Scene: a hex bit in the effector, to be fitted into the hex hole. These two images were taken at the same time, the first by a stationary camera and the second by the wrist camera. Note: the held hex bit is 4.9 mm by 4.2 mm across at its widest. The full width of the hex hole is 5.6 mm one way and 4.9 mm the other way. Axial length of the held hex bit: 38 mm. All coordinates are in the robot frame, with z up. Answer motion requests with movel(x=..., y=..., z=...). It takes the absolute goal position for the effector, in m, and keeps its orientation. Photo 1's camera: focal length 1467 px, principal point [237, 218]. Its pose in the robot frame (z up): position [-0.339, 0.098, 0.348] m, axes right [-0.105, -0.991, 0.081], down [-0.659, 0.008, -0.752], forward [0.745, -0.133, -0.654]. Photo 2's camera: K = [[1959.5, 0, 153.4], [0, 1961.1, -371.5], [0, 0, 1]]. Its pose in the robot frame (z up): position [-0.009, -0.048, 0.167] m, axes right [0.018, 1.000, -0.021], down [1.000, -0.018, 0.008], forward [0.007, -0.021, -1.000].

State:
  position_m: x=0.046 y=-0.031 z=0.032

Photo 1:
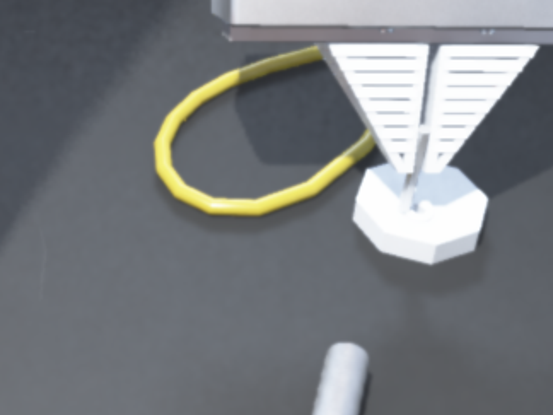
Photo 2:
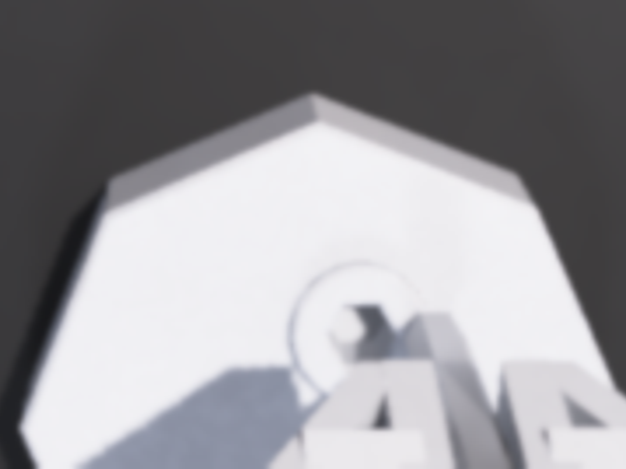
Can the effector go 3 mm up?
movel(x=0.046, y=-0.031, z=0.035)

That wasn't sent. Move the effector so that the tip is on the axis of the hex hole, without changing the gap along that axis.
movel(x=0.046, y=-0.037, z=0.032)
